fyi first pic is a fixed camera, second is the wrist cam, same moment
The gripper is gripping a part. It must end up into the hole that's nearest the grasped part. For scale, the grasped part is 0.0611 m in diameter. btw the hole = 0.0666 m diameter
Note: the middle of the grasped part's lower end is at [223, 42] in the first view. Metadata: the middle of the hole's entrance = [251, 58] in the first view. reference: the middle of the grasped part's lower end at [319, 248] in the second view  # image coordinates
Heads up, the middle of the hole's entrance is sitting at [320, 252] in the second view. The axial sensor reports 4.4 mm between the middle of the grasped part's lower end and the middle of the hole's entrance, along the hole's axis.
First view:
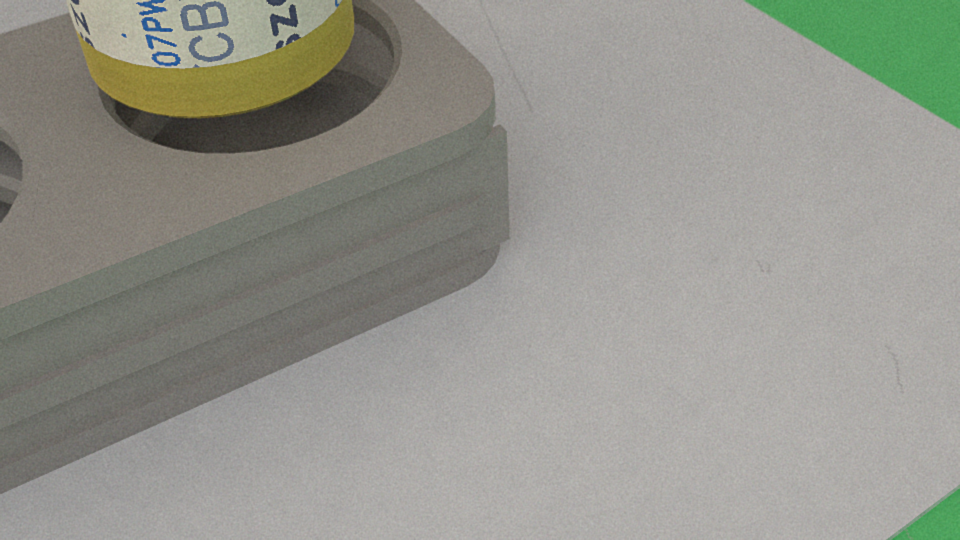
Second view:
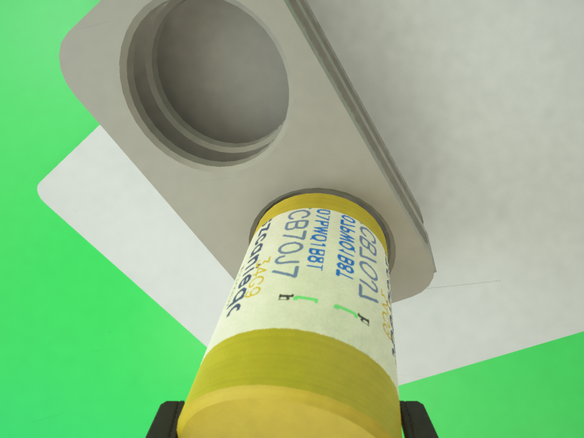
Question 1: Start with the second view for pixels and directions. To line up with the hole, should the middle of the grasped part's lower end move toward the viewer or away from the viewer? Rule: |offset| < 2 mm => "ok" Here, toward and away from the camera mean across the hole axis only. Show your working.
The second view: leading end at [319, 248], hole at [320, 252]
The first view: leading end at [223, 42], hole at [251, 58]
Let g be the gap along the axis, d the offset away from the second view's camera, and s the offset to the right in the second view
s ≈ -0.7 mm
In the second view it looks -1.8 mm out along the axis: 0.61 g + 0.79 d = -1.8
In the first view it looks 4.5 mm out along the axis: 0.84 g - 0.2 d + 0.51 s = 4.5
Solving: g = 4.4 mm, d = -5.7 mm
So: away
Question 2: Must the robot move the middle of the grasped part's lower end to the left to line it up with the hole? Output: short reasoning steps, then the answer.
Leading end at [319, 248], hole at [320, 252]
Gap along the axis ≈ 4.4 mm
Pushed straight in, it lands at [320, 243]
Its miss has a component of 1.5 px to the left
Scale that way ≈ 2.1 px/mm
Offset = 1.5 / 2.1 = 0.7 mm
So: no
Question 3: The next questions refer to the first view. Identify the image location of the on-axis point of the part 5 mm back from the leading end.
[219, 24]
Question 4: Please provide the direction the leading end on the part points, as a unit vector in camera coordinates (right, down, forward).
[0.04, 0.71, 0.70]
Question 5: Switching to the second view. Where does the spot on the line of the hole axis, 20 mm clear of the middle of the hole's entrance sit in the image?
[316, 280]
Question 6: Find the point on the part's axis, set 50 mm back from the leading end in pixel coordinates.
[306, 332]
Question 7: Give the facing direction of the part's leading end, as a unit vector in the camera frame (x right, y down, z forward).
[0.15, -0.53, 0.83]
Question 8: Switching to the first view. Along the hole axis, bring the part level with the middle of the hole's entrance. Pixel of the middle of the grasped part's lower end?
[227, 59]
